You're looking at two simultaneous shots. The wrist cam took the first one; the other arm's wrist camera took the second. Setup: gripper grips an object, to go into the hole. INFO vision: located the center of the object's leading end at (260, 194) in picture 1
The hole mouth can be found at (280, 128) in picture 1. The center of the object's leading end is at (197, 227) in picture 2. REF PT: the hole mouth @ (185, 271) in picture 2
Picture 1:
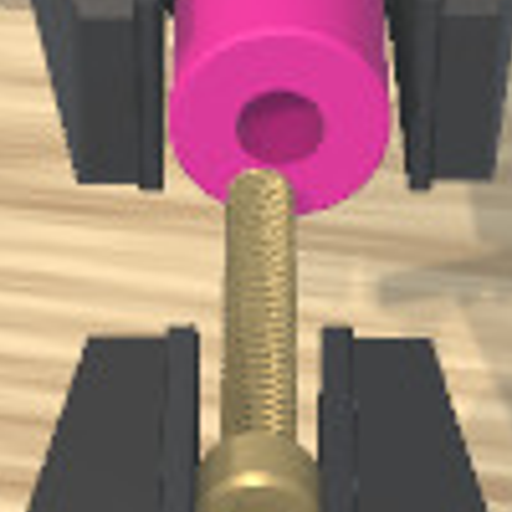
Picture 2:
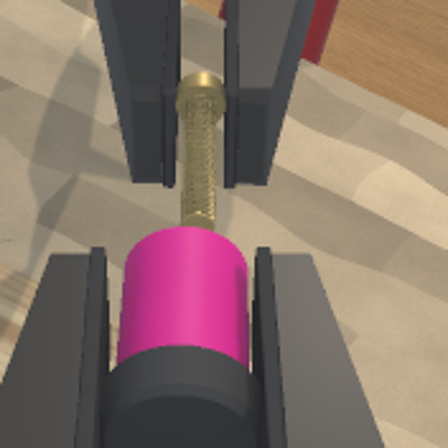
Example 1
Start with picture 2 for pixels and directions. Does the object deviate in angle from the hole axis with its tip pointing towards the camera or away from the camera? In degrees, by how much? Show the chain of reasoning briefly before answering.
Tip at (197, 227)
30 mm back along its center line: (200, 105)
If it were straight, that would be at (200, 101)
The difference has a component of 4.2 px away from the camera
At about 5.32 px/mm, that's 4.2 / 5.32 = 0.8 mm
Its tail end leans asin(0.8 / 30) = 2° that way, so its tip points towards the camera
Final answer: towards, 2 degrees
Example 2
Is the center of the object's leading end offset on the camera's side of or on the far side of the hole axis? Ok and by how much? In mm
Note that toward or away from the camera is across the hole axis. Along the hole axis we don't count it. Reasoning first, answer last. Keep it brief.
Picture 2: tip at (197, 227), hole at (185, 271)
Picture 1: tip at (260, 194), hole at (280, 128)
Let g be the gap along the axis, d the offset away from picture 2's camera, and s the offset to the right in picture 2
s ≈ 1.4 mm
In picture 2 it looks 6.1 mm out along the axis: 0.68 g - 0.73 d = 6.1
In picture 1 it looks 4.6 mm out along the axis: 0.54 g + 0.84 d = 4.6
Solving: g = 8.8 mm, d = -0.2 mm
Final answer: camera's side, 0.2 mm
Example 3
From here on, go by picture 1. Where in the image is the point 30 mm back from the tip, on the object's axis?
(258, 480)
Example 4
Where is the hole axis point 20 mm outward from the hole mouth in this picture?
(280, 291)
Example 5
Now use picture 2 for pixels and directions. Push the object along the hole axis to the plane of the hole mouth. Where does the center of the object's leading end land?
(196, 270)
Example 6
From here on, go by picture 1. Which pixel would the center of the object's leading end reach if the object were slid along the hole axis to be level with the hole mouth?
(261, 126)
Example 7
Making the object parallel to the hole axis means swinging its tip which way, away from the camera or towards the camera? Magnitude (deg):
away, 2 degrees
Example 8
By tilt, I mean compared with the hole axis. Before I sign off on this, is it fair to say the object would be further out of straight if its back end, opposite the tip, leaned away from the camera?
Yes
